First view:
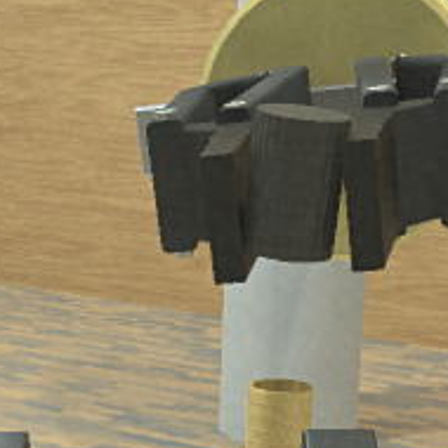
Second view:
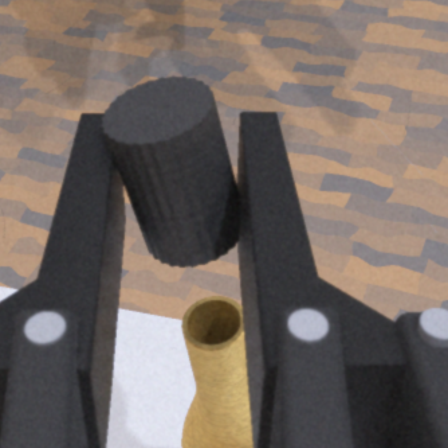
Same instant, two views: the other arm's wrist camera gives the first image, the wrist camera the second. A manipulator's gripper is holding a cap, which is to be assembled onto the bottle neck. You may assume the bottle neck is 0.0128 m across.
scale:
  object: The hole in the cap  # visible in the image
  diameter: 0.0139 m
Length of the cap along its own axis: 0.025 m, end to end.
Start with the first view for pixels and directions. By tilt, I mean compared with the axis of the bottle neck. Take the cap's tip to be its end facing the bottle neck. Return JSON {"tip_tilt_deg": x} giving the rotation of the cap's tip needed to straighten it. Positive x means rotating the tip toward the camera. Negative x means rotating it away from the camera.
{"tip_tilt_deg": 6}
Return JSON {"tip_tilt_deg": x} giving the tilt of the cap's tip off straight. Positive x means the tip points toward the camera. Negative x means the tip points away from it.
{"tip_tilt_deg": -6}
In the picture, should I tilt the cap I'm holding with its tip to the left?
No
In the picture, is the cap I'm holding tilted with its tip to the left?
Yes
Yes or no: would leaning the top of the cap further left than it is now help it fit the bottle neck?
yes
